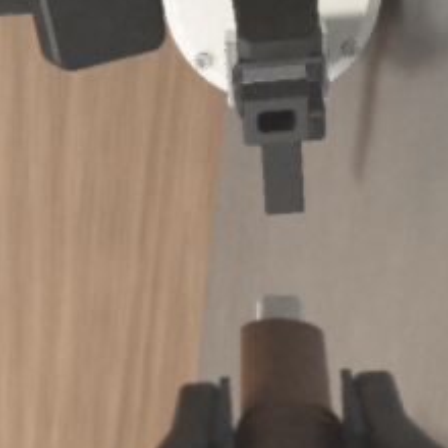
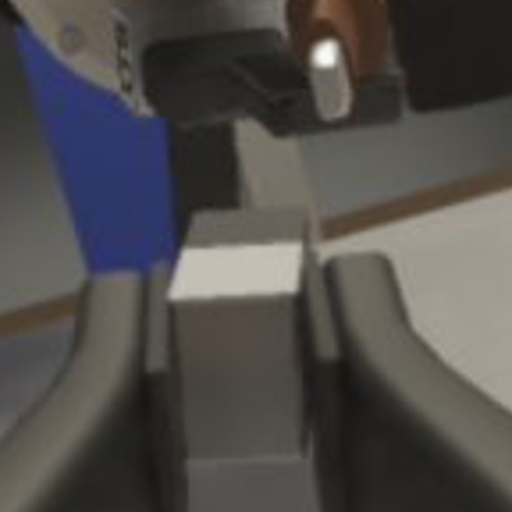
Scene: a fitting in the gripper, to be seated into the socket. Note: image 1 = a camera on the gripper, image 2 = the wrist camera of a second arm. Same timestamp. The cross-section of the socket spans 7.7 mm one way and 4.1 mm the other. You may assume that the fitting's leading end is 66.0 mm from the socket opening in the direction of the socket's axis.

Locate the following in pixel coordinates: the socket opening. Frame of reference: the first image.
(277, 121)

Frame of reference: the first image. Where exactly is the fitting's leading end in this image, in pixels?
(280, 302)

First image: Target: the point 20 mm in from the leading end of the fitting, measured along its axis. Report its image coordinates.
(284, 369)

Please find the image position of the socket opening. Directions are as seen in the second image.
(256, 283)

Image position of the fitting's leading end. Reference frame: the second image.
(328, 90)

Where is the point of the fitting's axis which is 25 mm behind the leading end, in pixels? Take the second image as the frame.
(333, 45)

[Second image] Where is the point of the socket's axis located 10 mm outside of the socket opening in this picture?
(263, 249)

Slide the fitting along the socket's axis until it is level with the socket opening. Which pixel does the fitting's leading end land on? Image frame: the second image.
(307, 262)

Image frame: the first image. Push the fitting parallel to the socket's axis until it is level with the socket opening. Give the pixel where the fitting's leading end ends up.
(270, 143)

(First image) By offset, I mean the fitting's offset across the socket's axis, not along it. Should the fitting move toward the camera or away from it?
toward

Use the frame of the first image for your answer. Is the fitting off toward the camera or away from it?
away

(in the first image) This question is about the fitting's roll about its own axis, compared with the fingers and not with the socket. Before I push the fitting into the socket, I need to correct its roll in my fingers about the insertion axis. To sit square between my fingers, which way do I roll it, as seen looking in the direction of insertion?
Counterclockwise

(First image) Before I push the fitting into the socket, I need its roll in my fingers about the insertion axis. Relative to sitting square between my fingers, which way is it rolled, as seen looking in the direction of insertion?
Clockwise

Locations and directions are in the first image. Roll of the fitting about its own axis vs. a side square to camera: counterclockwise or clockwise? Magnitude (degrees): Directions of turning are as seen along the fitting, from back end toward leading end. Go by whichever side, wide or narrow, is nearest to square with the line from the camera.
9° clockwise

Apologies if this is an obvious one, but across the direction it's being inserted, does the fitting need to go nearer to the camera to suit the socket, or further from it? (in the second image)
further

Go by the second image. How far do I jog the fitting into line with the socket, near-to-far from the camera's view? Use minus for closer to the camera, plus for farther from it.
+2 mm

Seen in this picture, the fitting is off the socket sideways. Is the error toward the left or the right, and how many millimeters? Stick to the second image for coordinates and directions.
Toward the right, 4 mm

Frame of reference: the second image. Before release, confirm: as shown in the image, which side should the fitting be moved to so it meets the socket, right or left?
Left
